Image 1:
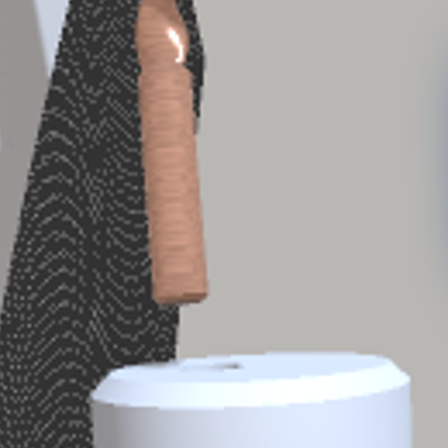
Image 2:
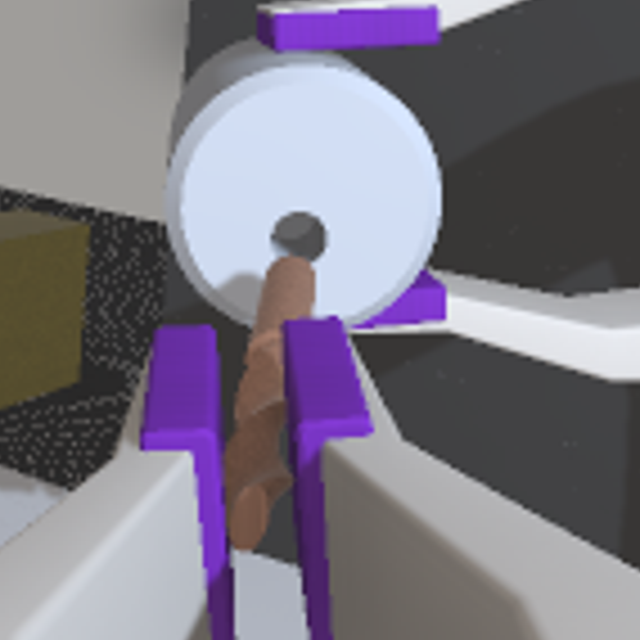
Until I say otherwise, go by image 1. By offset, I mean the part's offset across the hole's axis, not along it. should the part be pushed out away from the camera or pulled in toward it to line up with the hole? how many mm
pulled in toward the camera, 2.1 mm
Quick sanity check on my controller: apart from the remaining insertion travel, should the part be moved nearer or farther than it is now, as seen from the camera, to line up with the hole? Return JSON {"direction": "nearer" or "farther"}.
{"direction": "nearer"}
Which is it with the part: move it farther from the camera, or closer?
Move it closer to the camera, 2.1 mm.
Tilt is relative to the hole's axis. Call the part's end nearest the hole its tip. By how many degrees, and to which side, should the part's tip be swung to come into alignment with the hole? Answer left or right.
2 degrees, left
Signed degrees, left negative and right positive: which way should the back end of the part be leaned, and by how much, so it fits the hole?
+2°
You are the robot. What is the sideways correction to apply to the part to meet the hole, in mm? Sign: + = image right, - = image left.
+3.3 mm
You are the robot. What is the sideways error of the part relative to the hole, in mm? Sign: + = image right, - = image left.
-3.3 mm
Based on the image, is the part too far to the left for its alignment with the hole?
Yes
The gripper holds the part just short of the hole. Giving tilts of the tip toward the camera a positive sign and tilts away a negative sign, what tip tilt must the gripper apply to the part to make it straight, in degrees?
-8°
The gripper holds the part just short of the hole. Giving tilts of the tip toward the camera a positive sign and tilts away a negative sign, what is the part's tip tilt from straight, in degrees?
+8°
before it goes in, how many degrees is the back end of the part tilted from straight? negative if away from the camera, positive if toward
-8°
